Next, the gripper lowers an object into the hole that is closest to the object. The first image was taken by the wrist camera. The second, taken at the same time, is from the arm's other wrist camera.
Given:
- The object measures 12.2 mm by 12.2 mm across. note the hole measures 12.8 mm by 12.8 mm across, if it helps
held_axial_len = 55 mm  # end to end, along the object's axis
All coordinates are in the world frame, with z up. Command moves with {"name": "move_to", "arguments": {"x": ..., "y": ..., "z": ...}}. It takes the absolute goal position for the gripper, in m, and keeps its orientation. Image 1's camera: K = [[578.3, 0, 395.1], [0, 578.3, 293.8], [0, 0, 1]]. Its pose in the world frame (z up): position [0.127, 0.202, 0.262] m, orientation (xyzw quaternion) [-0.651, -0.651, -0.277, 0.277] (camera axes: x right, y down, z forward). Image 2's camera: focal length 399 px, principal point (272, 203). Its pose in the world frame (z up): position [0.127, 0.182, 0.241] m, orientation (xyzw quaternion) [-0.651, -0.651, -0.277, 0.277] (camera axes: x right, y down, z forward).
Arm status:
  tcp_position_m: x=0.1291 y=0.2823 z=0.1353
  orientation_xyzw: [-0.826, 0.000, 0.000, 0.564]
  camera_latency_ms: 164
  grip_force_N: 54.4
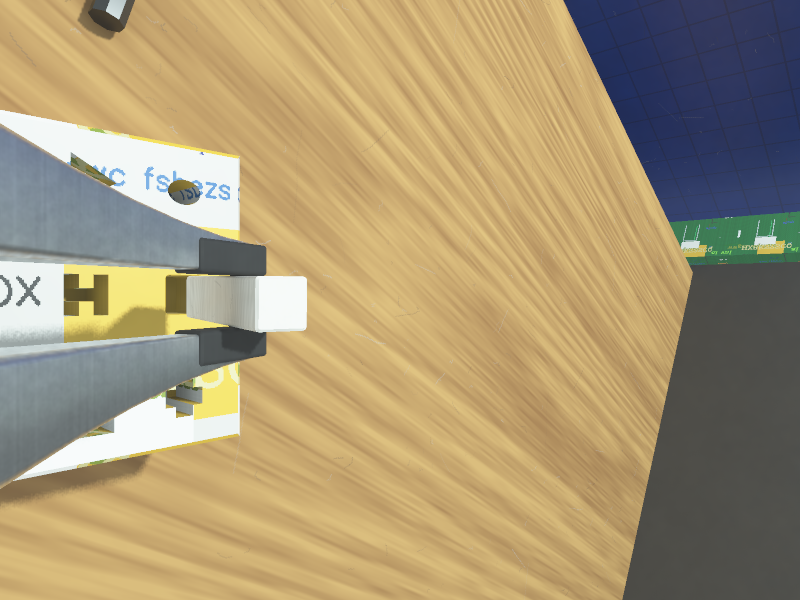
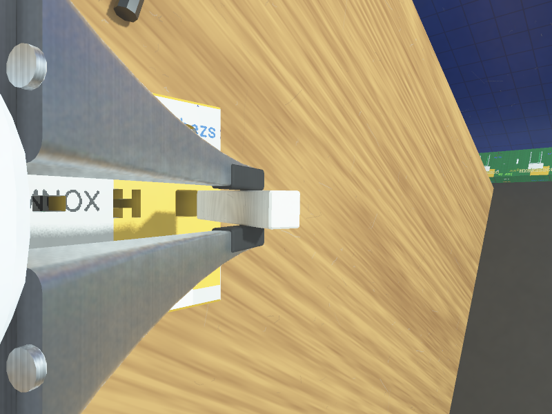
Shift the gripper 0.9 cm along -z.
{"name": "move_to", "arguments": {"x": 0.1291, "y": 0.2823, "z": 0.1263}}
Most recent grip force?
54.4 N
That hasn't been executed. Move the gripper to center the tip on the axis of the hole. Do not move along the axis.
{"name": "move_to", "arguments": {"x": 0.1286, "y": 0.2867, "z": 0.1353}}
